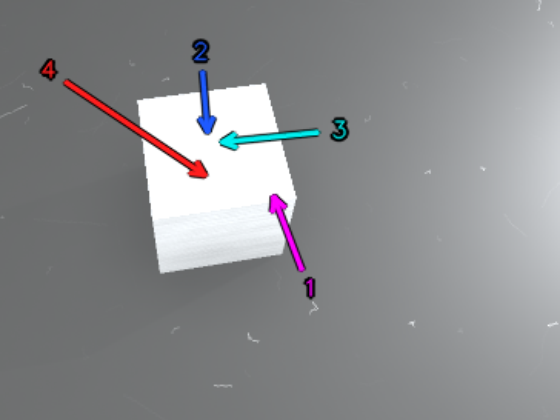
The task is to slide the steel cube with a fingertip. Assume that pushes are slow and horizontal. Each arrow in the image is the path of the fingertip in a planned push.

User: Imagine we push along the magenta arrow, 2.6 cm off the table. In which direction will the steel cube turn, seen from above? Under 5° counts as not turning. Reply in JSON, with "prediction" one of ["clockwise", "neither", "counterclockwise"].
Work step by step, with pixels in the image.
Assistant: The push goes from (301, 269) to (274, 197).
In the image, it goes mostly up.
The center of mass is at (212, 179).
The push's line passes right of the center of mass.
Pushing up, right of the center of mass, turns it counterclockwise.
Answer: {"prediction": "counterclockwise"}
